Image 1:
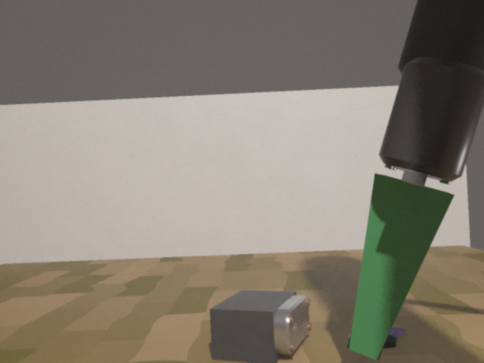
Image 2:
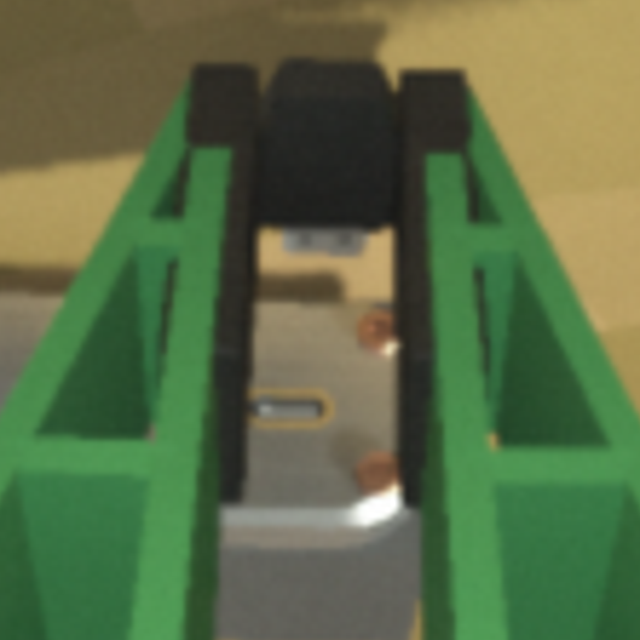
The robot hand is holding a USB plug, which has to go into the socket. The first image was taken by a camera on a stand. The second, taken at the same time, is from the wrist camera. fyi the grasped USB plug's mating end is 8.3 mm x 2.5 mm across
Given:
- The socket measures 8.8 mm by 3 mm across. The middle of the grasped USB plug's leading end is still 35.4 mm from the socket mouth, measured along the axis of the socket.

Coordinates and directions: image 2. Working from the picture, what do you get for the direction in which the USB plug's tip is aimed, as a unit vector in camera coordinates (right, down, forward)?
[-0.04, 0.63, 0.77]
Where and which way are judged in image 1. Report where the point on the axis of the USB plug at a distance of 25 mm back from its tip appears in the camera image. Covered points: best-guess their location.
[391, 341]
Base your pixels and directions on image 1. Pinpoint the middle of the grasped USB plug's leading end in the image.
[349, 337]
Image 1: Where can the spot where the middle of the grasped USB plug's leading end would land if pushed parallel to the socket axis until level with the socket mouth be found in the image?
[293, 333]
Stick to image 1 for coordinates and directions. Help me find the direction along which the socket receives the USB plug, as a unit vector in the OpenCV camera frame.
[-0.94, 0.05, 0.34]
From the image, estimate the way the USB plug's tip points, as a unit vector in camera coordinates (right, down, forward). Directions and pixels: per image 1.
[-0.94, 0.00, 0.35]
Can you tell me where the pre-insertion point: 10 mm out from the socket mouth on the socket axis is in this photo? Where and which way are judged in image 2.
[286, 372]
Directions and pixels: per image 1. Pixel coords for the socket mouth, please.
[294, 328]
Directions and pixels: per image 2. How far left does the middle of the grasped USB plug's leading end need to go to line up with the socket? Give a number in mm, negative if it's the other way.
3.9
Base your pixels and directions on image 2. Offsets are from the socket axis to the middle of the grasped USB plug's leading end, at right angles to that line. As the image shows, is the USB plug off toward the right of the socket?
Yes
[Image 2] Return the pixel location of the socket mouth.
[287, 407]
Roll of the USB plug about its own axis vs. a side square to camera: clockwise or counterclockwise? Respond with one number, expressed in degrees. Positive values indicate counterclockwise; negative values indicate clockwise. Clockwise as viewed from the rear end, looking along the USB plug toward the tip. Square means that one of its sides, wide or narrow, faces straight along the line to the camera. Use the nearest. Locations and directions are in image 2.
1.0
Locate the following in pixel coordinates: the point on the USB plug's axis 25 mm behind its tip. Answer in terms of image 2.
[330, 97]
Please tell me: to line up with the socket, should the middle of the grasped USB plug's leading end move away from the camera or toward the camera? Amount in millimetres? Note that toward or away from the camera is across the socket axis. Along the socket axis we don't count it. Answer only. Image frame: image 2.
toward, 2.4 mm
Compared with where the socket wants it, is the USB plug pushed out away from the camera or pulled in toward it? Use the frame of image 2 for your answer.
Pushed out
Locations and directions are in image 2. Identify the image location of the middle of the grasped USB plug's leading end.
[324, 245]
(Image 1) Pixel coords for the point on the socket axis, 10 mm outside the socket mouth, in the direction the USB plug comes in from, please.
[310, 329]
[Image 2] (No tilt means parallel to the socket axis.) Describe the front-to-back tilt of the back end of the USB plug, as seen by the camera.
Leaning away from the camera
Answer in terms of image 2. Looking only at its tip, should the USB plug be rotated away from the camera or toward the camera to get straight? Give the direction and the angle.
Away from the camera, 2.7°
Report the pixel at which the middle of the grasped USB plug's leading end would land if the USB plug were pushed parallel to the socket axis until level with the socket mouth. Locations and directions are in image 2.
[321, 388]
